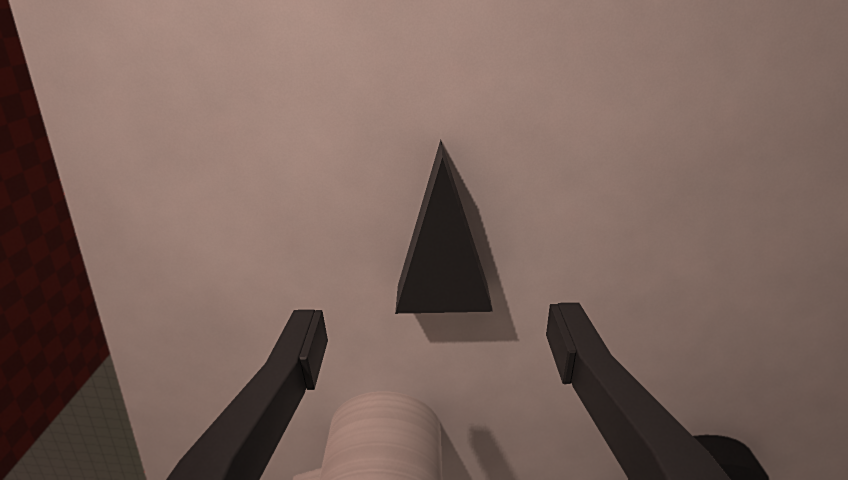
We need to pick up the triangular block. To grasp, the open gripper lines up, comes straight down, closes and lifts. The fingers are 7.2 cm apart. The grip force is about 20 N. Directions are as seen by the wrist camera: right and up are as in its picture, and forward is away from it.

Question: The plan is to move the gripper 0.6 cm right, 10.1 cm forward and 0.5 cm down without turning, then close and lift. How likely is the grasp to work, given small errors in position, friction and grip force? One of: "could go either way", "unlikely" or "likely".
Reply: could go either way
